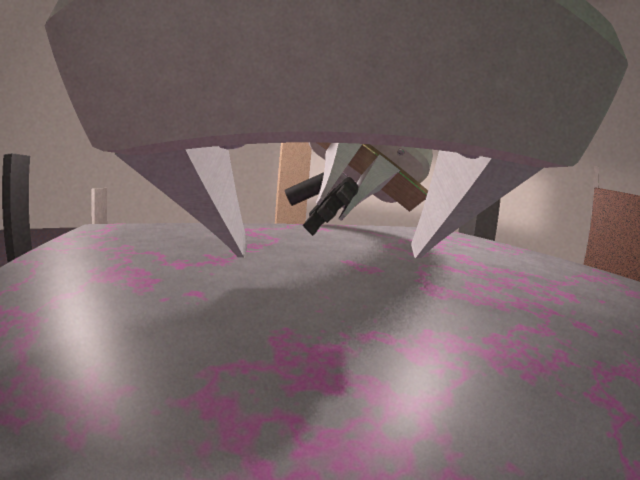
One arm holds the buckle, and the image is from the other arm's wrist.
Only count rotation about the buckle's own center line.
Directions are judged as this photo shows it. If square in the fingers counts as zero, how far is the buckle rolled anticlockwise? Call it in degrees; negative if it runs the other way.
-11
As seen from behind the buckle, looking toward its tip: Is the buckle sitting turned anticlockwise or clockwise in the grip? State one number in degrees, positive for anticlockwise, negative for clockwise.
+11
